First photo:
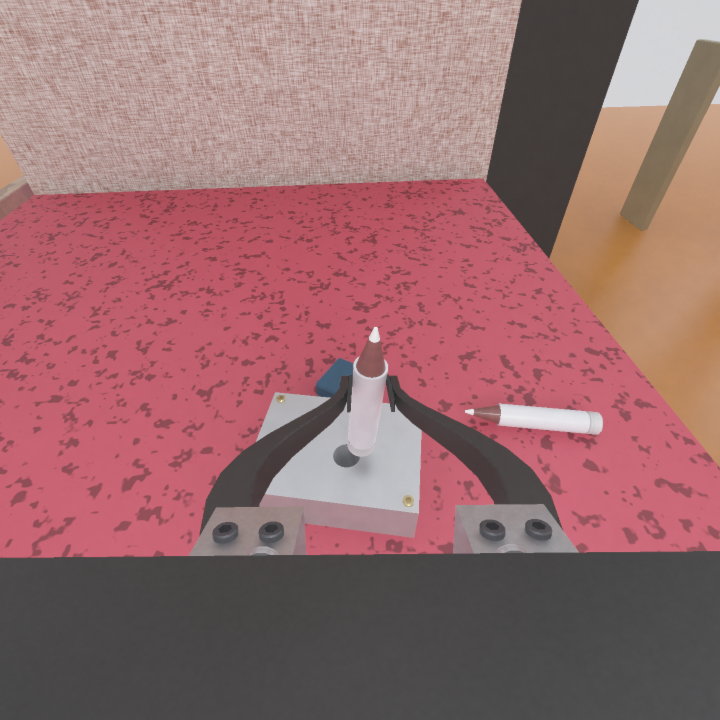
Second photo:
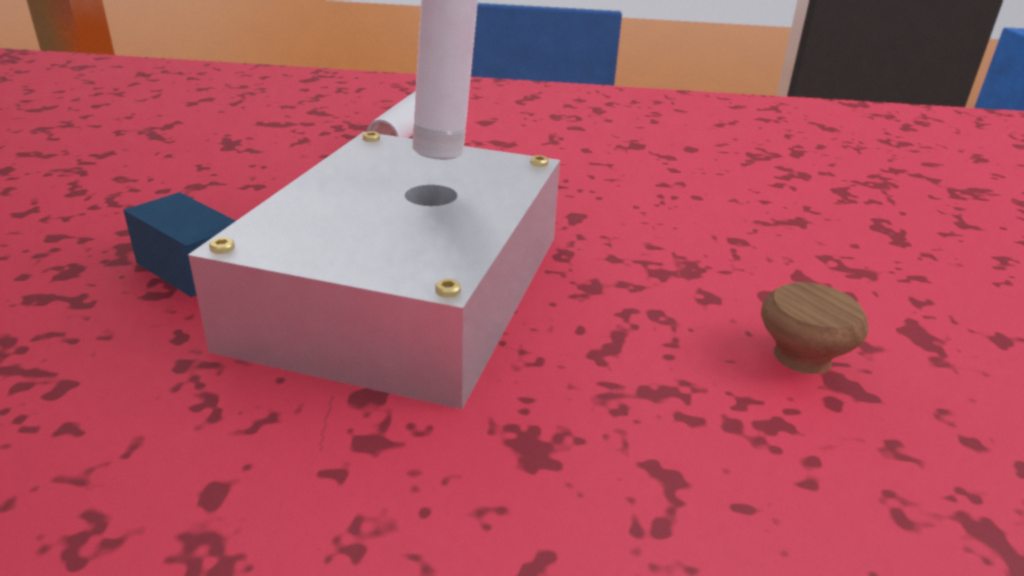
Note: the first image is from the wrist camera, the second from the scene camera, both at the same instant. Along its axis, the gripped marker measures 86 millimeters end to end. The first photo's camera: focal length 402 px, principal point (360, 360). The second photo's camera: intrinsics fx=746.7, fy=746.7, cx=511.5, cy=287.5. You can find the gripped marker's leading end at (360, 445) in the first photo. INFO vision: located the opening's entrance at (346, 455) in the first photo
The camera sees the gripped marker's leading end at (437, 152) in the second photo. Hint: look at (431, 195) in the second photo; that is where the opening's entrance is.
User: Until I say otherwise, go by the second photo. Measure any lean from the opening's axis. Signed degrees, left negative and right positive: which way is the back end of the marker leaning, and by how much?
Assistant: +5°

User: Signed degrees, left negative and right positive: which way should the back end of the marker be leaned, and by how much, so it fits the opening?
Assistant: -5°

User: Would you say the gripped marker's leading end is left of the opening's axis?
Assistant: no

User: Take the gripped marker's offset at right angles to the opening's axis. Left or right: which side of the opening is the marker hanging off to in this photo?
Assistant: right

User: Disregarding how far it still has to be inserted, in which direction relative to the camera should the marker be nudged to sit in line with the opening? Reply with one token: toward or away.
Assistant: toward

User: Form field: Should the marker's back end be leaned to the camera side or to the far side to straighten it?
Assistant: The back end should be leaned 3° to the camera side.

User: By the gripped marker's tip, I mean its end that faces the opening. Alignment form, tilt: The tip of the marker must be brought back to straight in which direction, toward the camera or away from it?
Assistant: The tip must be brought back 3° away from the camera.

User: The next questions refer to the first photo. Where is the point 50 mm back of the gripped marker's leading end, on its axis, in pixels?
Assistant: (368, 387)

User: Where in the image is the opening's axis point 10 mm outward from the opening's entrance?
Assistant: (346, 445)

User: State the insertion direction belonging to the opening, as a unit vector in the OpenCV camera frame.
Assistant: [0.01, 0.73, 0.69]

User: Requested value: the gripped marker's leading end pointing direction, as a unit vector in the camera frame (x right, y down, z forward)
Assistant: [-0.06, 0.68, 0.73]

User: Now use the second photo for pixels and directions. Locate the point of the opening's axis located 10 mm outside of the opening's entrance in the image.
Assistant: (430, 162)

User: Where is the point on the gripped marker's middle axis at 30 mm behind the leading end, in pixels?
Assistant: (446, 45)

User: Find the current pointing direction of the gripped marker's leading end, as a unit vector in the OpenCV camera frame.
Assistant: [-0.12, 0.88, 0.45]

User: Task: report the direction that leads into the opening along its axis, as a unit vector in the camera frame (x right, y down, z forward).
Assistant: [-0.04, 0.86, 0.51]

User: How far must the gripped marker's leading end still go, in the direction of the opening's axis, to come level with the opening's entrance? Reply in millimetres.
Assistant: 9.8 mm

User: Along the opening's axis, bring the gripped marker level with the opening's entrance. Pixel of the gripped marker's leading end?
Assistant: (437, 184)

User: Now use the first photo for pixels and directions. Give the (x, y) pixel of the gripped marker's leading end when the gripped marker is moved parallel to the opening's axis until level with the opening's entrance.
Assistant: (361, 455)

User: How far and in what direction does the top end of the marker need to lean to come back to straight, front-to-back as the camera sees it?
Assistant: 4° away from the camera
